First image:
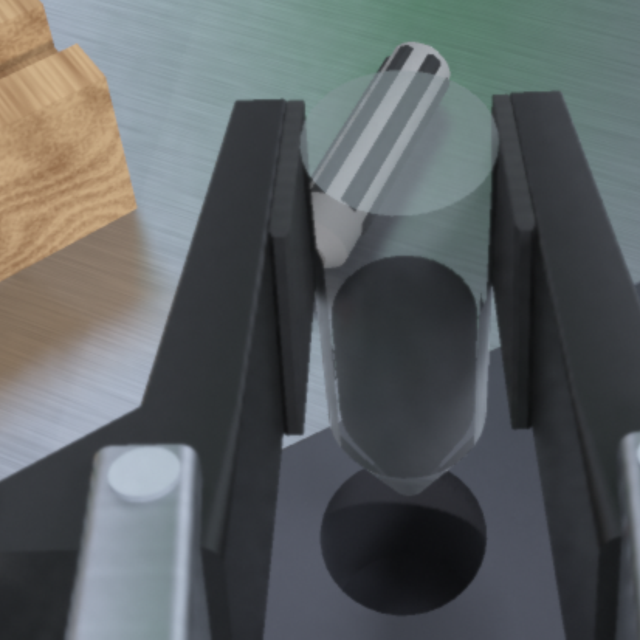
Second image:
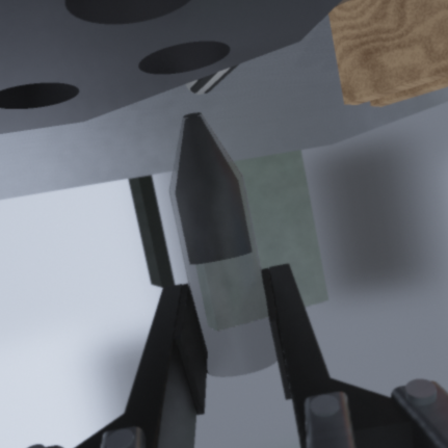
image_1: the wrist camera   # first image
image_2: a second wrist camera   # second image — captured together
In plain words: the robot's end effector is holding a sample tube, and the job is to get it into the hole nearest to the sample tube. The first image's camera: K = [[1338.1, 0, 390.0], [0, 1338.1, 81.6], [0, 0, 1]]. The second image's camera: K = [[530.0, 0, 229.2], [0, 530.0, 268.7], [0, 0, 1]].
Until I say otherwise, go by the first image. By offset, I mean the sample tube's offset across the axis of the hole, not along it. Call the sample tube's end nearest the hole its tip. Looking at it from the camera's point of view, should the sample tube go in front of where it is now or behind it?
front

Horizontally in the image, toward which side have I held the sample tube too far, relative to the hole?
The right.

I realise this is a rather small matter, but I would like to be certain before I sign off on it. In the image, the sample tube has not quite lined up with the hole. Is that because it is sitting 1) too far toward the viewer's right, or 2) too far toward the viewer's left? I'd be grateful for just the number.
1
